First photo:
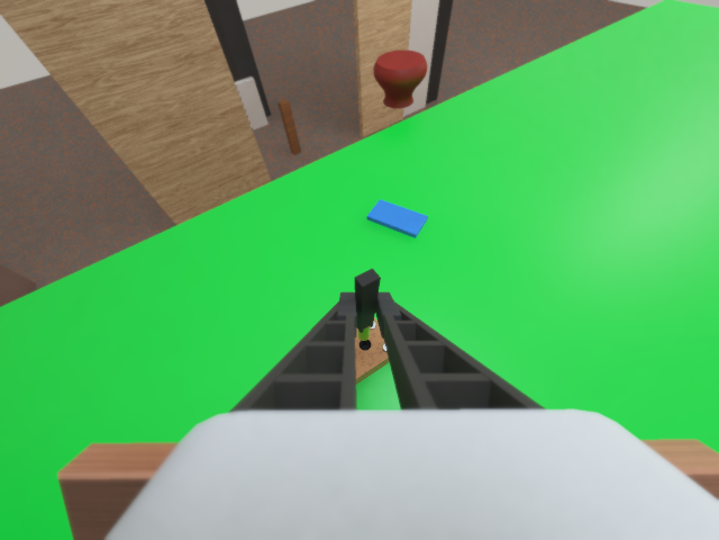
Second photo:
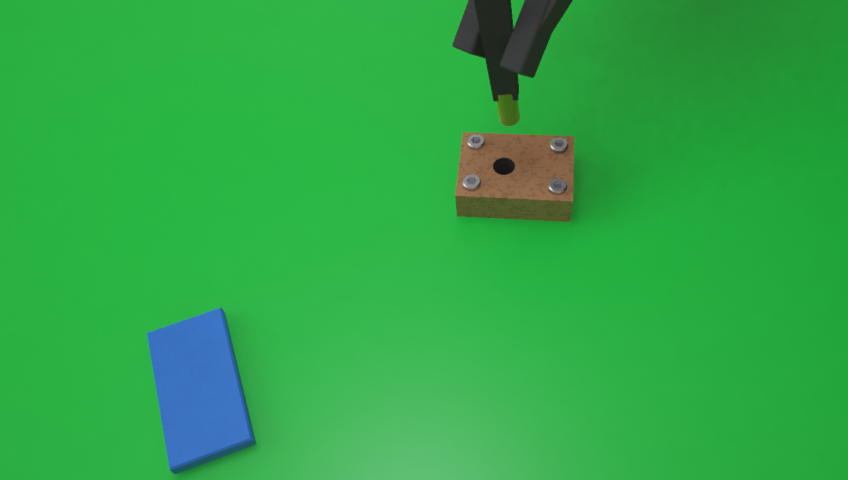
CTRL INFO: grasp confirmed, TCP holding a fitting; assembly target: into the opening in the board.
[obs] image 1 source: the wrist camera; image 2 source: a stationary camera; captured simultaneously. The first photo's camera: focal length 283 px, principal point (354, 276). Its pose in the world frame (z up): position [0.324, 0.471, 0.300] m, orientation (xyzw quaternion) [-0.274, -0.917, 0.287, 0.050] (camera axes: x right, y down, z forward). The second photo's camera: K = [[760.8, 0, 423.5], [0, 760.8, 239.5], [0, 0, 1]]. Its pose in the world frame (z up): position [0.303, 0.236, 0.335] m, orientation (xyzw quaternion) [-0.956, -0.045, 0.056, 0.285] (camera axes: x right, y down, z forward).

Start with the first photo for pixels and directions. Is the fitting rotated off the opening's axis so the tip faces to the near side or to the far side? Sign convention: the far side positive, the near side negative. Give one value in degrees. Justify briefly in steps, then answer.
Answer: If it were straight, the fitting would be seen about 22° from end-on
It's seen about 26° from end-on
Its back end leans 26 - 22 = 4° to the far side, so its tip points to the near side
=> -4

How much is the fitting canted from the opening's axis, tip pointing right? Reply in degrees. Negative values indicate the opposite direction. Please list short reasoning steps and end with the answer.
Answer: Tip at (363, 335)
50 mm back along its center line: (367, 285)
If it were straight, that would be at (358, 293)
The difference has a component of 8.8 px right
At about 2.21 px/mm, that's 8.8 / 2.21 = 4.0 mm
Its back end leans asin(4.0 / 50) = 5° that way, so its tip points left
=> -5

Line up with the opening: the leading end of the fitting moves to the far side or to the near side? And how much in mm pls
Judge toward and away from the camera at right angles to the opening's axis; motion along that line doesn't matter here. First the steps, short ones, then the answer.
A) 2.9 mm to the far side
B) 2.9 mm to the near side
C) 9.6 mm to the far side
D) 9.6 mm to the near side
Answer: The first photo: tip at (363, 335), opening at (365, 344)
The second photo: tip at (509, 118), opening at (503, 166)
Let g be the gap along the axis, d the offset away from the first photo's camera, and s the offset to the right in the first photo
s ≈ -0.4 mm
In the first photo it looks 5.3 mm out along the axis: 0.35 g + 0.94 d = 5.3
In the second photo it looks 16.2 mm out along the axis: 0.63 g - 0.67 d + 0.4 s = 16.2
Solving: g = 22.9 mm, d = -2.9 mm
=> A
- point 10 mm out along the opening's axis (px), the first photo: (364, 339)
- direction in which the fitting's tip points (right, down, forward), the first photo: [-0.01, 0.62, 0.79]
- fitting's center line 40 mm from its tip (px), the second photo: (497, 29)
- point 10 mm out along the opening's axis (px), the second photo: (504, 148)
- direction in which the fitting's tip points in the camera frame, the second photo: [0.19, 0.53, 0.83]
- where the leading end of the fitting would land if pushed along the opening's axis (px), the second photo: (508, 161)
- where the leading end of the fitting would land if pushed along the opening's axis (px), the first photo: (364, 348)
